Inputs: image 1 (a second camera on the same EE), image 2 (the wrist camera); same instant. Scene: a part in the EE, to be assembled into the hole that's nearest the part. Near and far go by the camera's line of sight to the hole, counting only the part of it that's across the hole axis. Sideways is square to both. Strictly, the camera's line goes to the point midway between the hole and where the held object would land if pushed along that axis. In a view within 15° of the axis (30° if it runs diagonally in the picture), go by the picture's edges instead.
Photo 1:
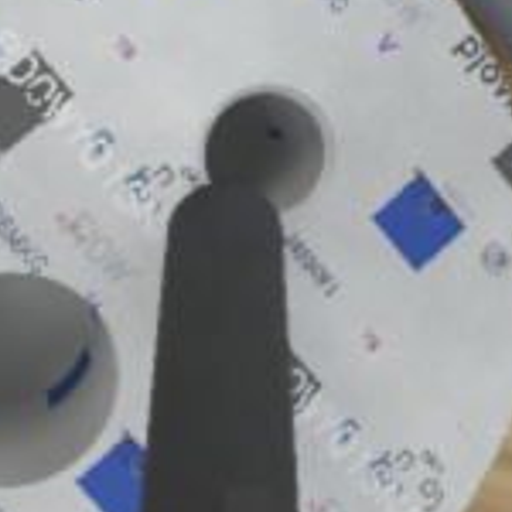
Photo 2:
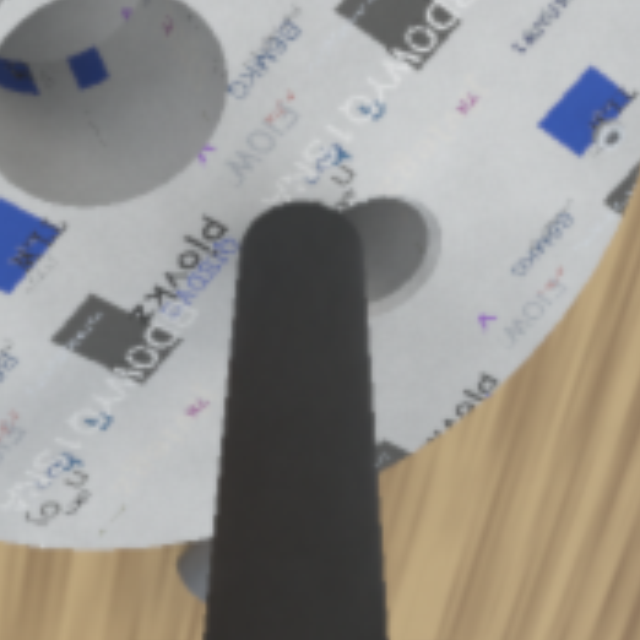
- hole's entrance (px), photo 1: (267, 155)
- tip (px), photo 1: (224, 234)
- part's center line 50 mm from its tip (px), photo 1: (220, 456)
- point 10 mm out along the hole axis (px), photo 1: (283, 165)
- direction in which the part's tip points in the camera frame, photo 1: [0.00, -0.36, 0.93]
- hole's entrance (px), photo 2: (372, 258)
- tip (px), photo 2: (301, 257)
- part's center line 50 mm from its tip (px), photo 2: (298, 495)
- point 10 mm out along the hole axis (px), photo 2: (400, 302)
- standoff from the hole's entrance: 3.2 mm
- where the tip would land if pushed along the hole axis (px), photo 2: (293, 243)
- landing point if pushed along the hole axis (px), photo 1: (220, 230)

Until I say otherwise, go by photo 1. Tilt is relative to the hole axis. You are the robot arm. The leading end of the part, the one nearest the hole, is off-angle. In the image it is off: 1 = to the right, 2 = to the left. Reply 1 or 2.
1

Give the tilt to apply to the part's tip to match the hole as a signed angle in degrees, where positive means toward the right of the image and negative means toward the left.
-11°

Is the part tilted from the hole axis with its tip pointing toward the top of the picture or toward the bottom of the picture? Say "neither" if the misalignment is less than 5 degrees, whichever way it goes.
up

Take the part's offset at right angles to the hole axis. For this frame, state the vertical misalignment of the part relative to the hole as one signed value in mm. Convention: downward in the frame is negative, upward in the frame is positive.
-10.7 mm

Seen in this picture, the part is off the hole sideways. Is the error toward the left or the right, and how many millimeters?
Toward the left, 6.9 mm

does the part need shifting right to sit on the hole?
yes
